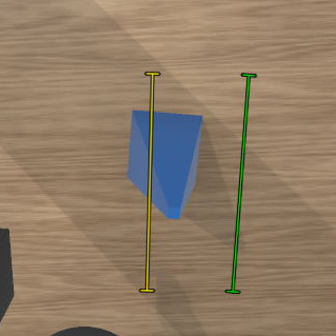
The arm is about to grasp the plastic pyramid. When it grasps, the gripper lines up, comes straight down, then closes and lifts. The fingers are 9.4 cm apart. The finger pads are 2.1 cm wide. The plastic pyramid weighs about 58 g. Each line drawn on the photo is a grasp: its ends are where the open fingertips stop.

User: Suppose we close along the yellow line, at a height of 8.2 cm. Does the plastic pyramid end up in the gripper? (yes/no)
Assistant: yes
